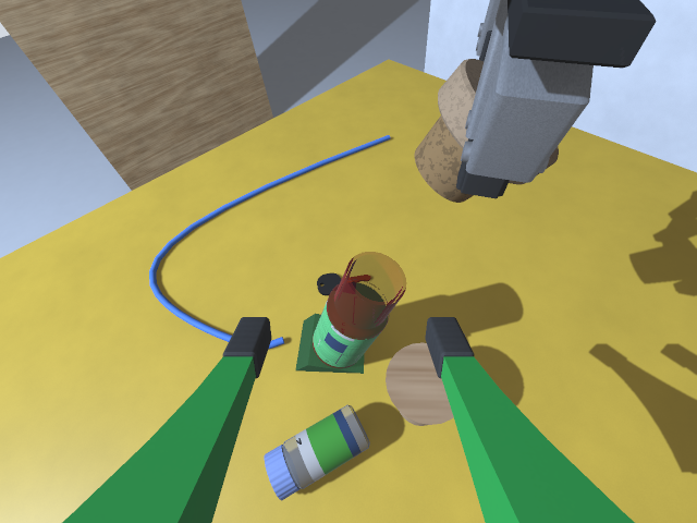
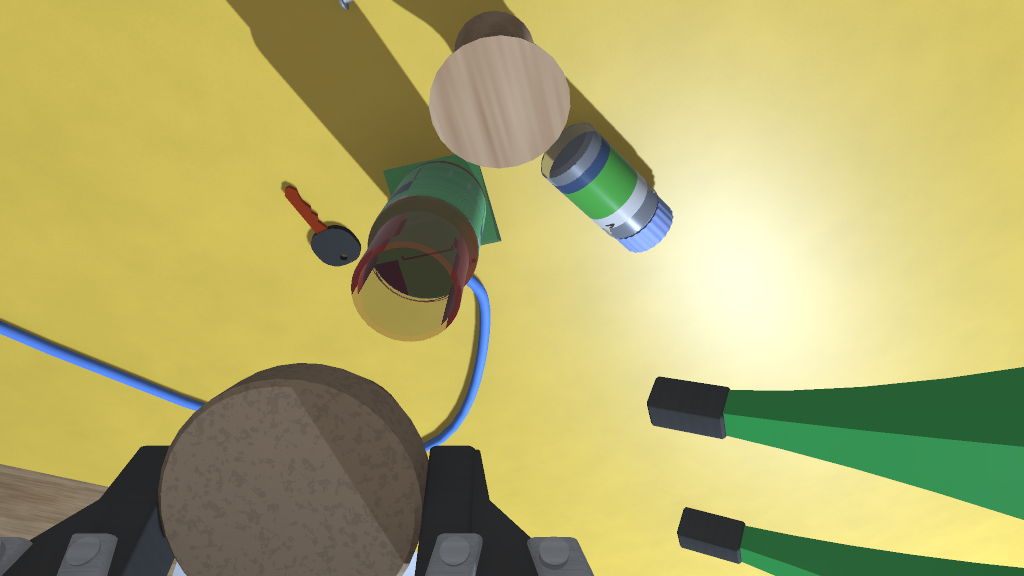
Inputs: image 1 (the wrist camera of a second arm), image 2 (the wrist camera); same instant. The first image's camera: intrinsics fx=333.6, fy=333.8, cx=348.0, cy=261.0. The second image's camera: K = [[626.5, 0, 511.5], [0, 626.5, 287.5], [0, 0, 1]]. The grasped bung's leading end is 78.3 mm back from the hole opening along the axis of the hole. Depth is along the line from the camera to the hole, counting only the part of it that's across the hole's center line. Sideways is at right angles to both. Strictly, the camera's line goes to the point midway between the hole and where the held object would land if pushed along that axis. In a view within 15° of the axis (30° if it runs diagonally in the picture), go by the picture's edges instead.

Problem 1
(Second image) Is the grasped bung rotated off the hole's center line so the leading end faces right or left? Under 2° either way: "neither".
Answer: Right
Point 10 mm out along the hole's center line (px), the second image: [401, 306]
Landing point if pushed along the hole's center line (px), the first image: [379, 277]
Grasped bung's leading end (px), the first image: [442, 172]
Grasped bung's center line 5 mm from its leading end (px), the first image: [452, 164]
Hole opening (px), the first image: [376, 277]

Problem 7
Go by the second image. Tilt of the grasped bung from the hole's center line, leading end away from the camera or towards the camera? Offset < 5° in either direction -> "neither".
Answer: Away

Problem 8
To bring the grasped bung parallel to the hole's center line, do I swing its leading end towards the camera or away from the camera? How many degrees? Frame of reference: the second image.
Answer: 15° towards
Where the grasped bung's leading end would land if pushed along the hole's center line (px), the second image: [405, 288]
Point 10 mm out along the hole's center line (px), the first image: [382, 267]
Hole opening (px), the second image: [406, 293]
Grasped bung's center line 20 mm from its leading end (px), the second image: [312, 477]

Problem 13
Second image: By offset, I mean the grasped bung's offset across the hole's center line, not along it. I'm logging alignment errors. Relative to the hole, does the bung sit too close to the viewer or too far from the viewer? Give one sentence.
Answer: It sits too close to the viewer.
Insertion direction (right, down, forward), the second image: [0.01, -0.41, 0.91]
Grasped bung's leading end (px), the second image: [344, 437]
